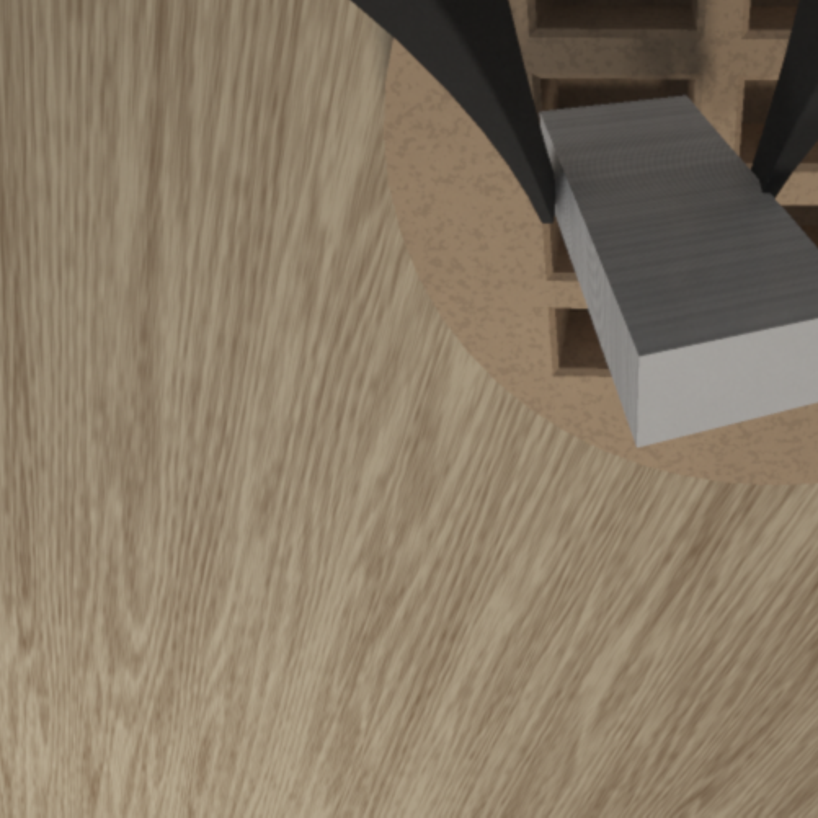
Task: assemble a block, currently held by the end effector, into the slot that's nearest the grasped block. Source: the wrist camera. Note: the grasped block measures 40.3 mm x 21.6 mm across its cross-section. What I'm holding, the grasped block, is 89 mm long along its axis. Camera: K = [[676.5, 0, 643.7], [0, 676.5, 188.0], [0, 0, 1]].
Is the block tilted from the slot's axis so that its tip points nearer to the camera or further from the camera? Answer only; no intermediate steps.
nearer

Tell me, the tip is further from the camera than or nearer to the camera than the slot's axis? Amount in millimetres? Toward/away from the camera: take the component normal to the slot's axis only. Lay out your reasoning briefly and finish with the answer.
Tip at (615, 139), slot at (617, 123)
Gap along the axis ≈ 15.5 mm
Pushed straight in, it lands at (617, 119)
Its miss has a component of 3.9 px nearer to the camera
Scale that way ≈ 3.19 px/mm
Offset = 3.9 / 3.19 = 1.2 mm
Answer: nearer, 1.2 mm

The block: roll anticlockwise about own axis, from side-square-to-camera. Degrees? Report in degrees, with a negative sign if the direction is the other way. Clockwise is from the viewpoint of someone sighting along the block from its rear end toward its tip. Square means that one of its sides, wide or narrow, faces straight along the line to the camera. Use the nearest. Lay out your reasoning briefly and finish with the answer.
Across its tip, its midline runs from (542, 148) to (684, 130)
Square to the camera, that would run from (551, 175) to (678, 102)
So it's rolled about 26° clockwise
Answer: -26

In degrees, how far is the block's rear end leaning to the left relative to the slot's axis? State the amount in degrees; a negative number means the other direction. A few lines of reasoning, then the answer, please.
Tip at (615, 139)
50 mm back along its center line: (676, 245)
If it were straight, that would be at (602, 228)
The difference has a component of 75.8 px to the right
At about 4.72 px/mm, that's 75.8 / 4.72 = 16.1 mm
Its rear end leans asin(16.1 / 50) = 19° that way, so its tip points to the left
Answer: -19
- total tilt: 19°
